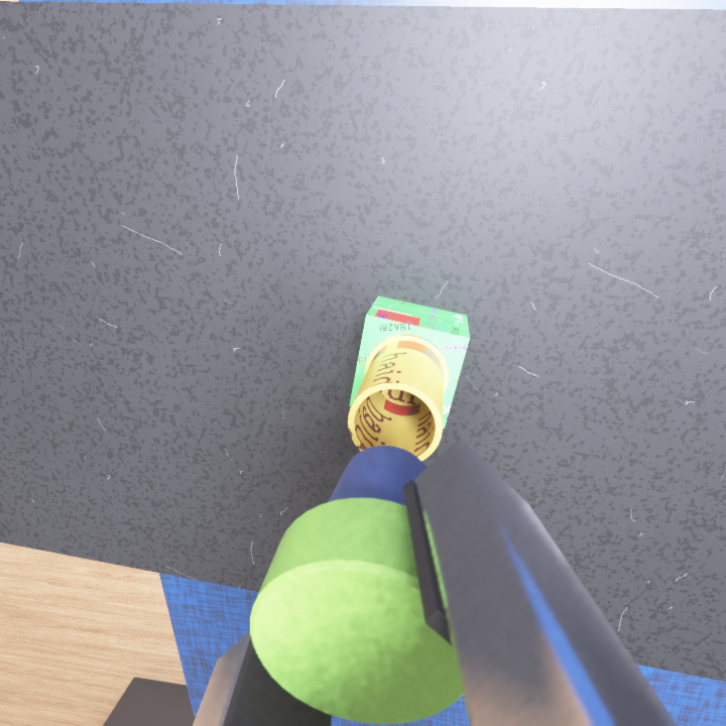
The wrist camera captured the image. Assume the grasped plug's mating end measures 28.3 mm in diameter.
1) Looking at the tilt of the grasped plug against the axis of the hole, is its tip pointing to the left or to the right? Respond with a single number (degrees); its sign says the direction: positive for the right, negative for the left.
-2

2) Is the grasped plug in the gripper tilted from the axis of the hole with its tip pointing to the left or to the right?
left

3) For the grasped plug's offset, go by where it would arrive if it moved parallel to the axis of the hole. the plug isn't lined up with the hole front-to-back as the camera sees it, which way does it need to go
back, away from the camera

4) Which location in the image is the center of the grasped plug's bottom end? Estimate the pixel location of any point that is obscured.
[387, 483]

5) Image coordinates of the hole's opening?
[394, 426]

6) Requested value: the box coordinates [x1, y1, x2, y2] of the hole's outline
[354, 389, 435, 461]

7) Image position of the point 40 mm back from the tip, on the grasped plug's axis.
[364, 620]

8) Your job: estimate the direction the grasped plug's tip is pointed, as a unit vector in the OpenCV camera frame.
[0.14, -0.38, 0.91]

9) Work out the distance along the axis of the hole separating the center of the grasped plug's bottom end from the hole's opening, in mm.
40.7 mm

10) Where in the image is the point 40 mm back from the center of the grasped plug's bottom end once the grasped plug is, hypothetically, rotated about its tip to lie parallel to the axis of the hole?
[359, 615]

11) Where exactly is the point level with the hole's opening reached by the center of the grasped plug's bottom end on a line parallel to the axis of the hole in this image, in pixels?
[402, 412]
